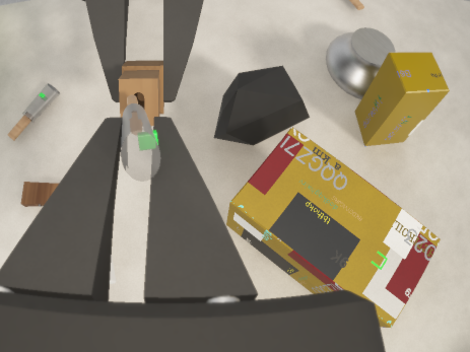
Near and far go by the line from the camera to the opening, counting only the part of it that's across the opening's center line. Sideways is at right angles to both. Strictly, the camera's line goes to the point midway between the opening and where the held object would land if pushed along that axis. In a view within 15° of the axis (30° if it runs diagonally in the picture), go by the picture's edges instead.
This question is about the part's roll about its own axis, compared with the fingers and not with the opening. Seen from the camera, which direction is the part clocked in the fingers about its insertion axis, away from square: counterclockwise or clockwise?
counterclockwise
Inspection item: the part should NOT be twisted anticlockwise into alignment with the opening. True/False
True
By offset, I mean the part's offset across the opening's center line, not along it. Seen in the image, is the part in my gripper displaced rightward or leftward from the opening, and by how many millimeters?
Leftward, 1.9 mm
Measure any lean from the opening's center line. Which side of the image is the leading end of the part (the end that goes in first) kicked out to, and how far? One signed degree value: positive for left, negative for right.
8.0°
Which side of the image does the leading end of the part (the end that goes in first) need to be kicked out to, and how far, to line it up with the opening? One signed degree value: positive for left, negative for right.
-8.0°
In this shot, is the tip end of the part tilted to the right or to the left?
It's tilted to the left.
